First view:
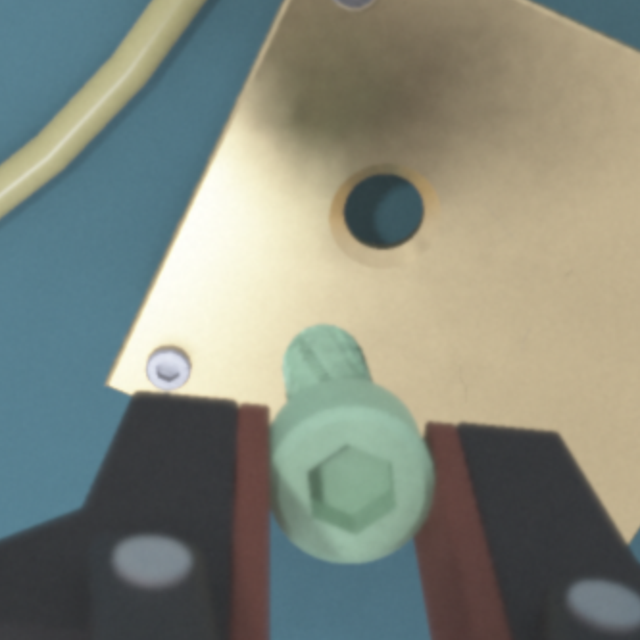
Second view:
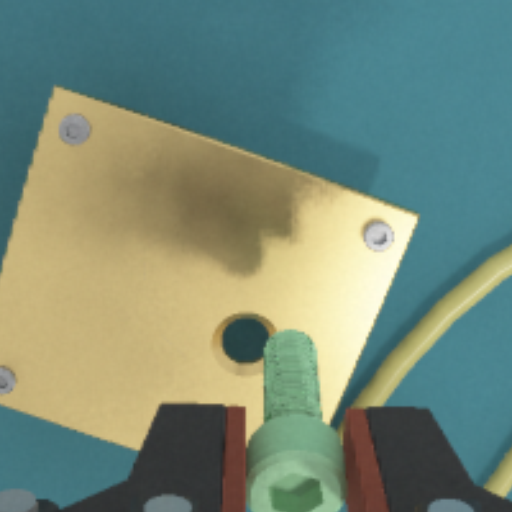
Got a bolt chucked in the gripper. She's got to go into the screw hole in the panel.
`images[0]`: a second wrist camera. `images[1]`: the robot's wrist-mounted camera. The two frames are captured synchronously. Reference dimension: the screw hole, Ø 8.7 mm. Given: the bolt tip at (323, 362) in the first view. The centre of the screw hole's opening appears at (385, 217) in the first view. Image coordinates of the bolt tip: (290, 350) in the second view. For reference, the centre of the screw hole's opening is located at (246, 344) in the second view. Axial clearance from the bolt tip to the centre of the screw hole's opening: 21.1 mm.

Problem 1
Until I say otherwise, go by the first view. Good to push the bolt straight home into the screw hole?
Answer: Not yet. Tilt the bolt's back end 3° left and 9° away from the camera, pivoting on its tip. Shift the bolt 8.2 mm right and 5.9 mm toward the camera. Then guide it straight in.
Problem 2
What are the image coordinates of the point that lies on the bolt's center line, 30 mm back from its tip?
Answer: (348, 477)
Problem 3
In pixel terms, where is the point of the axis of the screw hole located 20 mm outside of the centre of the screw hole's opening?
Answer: (400, 289)
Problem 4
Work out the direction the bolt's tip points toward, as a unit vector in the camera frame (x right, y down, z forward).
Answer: [0.01, -0.23, 0.97]
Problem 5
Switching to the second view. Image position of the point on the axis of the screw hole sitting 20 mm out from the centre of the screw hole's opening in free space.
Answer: (245, 394)
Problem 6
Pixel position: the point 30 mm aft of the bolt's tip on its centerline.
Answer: (295, 481)
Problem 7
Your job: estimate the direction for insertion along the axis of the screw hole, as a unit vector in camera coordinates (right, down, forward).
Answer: [0.03, -0.36, 0.93]
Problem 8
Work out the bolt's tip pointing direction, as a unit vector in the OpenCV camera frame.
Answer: [0.04, -0.50, 0.86]
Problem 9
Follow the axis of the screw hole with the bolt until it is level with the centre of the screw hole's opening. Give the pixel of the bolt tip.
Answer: (284, 302)
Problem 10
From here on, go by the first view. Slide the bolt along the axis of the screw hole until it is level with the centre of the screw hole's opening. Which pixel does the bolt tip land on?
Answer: (316, 278)
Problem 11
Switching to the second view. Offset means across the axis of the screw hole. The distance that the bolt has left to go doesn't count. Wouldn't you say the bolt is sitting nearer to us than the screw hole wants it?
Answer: Yes
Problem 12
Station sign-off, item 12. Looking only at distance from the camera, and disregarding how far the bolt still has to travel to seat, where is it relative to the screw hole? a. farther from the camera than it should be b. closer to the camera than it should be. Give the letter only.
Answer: b
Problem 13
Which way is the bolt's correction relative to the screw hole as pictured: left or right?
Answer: Left
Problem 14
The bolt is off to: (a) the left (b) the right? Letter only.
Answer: b
